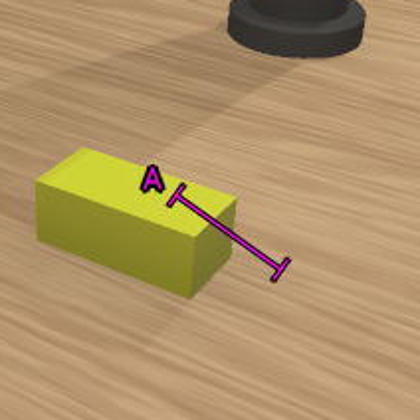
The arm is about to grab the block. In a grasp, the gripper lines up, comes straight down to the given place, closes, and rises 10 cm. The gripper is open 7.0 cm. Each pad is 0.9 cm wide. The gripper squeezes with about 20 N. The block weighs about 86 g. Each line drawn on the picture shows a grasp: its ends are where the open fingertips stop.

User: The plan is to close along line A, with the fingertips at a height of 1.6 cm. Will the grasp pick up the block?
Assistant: No.
